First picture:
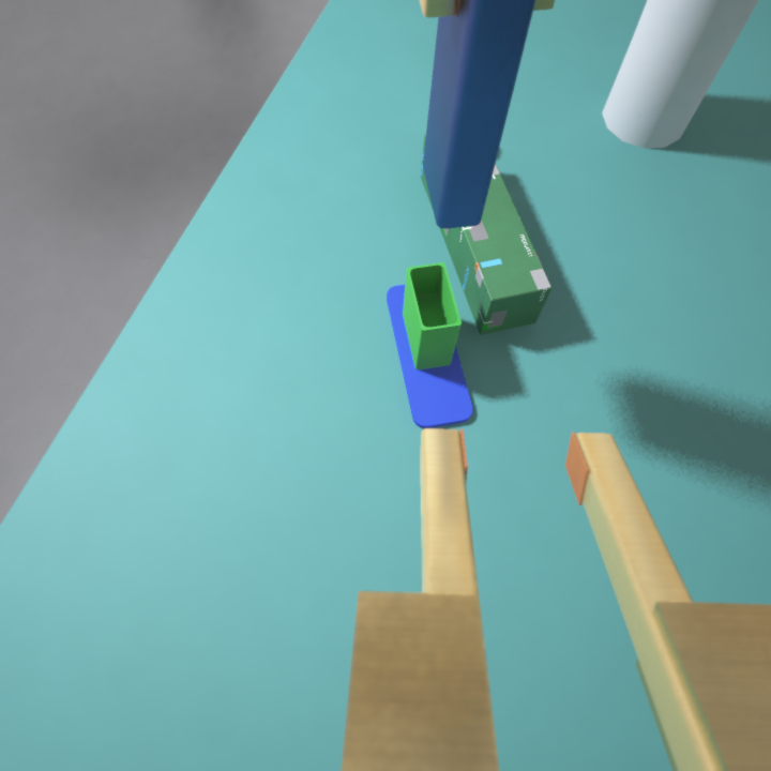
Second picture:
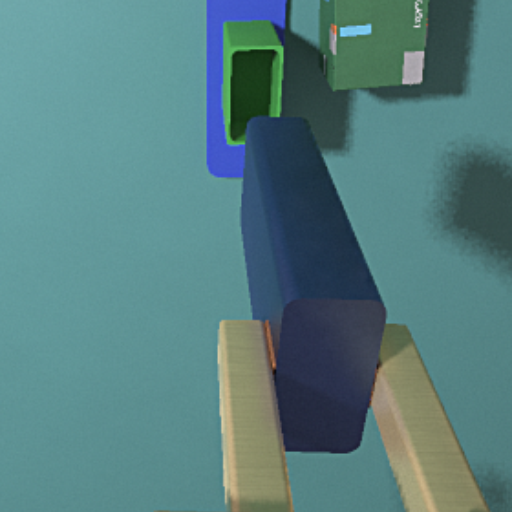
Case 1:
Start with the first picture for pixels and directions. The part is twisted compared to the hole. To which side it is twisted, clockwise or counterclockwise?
Clockwise
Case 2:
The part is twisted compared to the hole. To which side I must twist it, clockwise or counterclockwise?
Counterclockwise
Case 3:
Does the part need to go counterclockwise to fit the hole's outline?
Yes
